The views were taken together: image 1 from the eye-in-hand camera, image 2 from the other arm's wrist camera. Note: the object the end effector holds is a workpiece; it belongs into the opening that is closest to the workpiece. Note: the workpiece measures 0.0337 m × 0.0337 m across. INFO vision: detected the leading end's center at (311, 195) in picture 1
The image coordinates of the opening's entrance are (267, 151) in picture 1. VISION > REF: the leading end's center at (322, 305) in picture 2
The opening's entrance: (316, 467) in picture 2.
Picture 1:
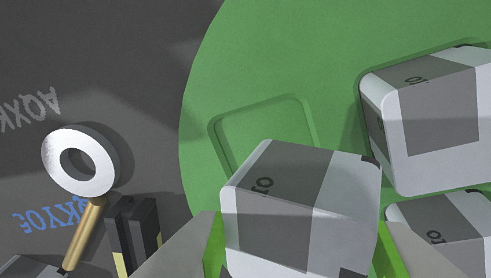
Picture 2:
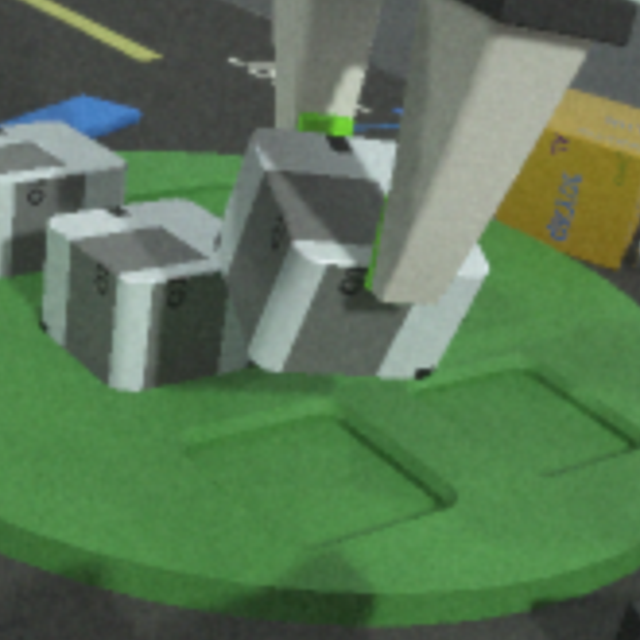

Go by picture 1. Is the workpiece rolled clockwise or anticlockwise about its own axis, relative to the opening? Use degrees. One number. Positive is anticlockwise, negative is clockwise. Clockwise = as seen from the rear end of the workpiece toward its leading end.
-18.7

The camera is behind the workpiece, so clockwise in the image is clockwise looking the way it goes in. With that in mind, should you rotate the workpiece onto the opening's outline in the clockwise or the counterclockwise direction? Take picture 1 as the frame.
Rotate it in the counterclockwise direction.

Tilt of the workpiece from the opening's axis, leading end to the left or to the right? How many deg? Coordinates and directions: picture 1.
Right, 18.1°

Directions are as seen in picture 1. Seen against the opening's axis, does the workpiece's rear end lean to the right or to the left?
Left

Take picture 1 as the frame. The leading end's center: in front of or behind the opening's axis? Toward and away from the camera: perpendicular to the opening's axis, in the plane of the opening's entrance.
Behind

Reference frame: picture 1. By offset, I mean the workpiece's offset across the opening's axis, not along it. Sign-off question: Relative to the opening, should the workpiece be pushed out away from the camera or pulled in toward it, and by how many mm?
In toward the camera, 3.1 mm

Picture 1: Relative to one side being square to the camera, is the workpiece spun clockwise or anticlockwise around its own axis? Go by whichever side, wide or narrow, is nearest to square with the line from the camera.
Anticlockwise

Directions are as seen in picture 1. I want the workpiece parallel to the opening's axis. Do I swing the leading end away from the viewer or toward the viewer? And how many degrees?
Away, 3.6°

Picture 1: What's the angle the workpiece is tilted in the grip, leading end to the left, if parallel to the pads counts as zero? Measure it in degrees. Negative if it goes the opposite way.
-18.8

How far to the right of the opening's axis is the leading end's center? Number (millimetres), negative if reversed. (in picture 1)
+14.6

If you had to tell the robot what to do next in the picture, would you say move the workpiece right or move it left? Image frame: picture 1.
I'd say move it left.
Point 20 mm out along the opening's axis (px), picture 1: (263, 179)
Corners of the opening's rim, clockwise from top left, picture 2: (176, 438), (332, 401), (456, 497), (297, 546)
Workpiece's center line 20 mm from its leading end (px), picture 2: (361, 218)
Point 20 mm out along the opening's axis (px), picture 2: (335, 364)
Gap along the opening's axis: 23.5 mm
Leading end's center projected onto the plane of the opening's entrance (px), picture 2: (302, 422)
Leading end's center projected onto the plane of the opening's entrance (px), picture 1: (306, 158)

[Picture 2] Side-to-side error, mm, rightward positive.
-3.9 mm
